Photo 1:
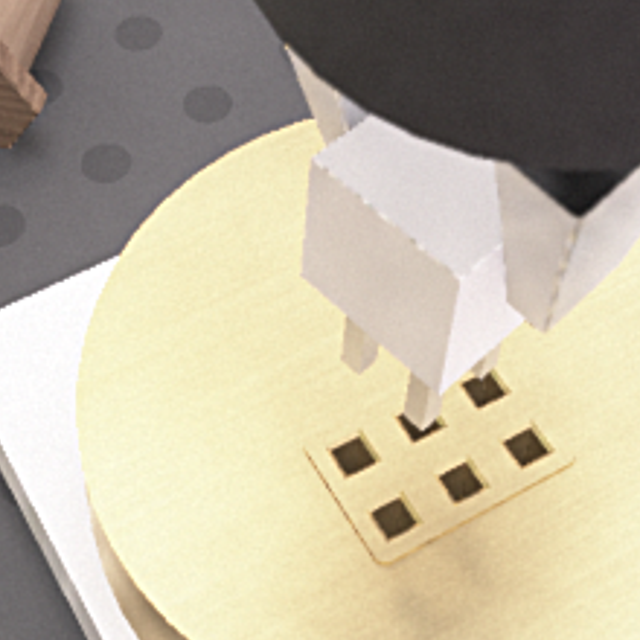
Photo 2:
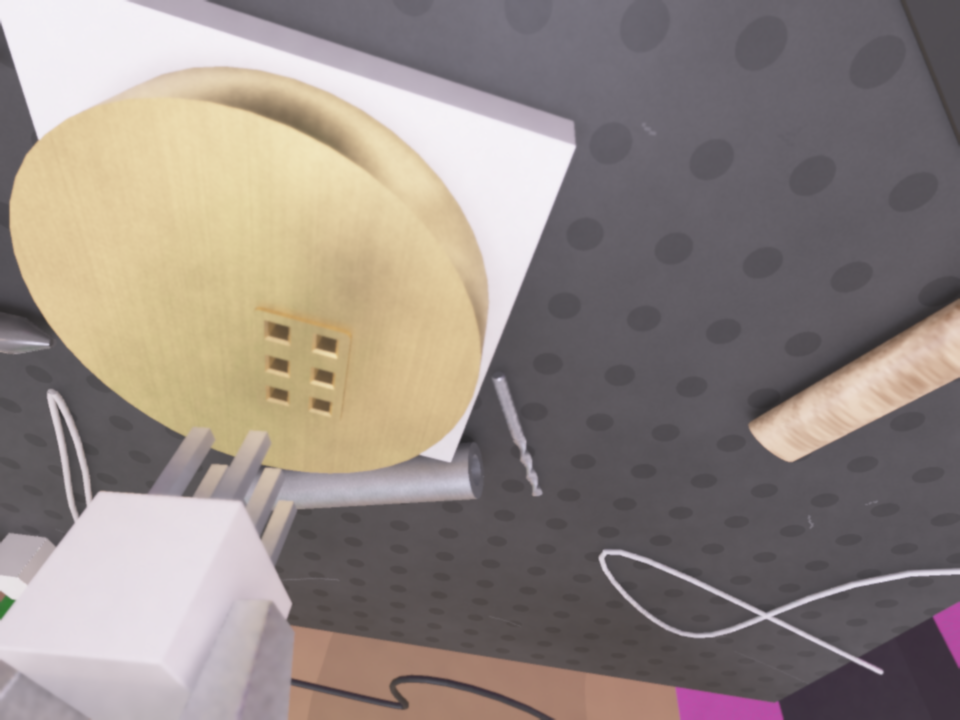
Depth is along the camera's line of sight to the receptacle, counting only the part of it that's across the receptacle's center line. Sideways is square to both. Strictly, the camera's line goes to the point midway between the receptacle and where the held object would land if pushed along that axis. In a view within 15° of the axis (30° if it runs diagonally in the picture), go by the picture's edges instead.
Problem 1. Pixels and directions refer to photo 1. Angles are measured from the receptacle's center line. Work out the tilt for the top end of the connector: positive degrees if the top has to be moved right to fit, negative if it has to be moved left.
-3°

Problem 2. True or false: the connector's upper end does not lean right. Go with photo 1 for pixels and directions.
false

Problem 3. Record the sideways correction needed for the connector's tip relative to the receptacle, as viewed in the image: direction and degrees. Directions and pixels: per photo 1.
Right, 3°

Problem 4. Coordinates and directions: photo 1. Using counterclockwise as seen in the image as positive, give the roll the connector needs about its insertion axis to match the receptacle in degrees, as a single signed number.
-15
